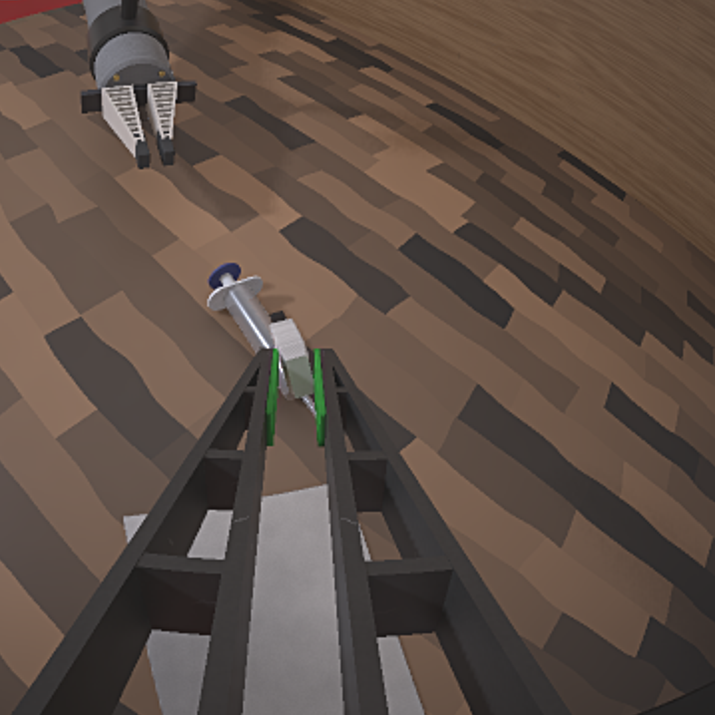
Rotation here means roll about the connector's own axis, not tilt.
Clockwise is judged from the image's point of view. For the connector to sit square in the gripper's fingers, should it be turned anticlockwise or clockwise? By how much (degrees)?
14 deg clockwise
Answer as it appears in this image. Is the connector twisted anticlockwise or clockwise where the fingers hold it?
Anticlockwise
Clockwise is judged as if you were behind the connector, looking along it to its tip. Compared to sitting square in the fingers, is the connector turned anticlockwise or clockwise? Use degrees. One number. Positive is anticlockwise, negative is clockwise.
14
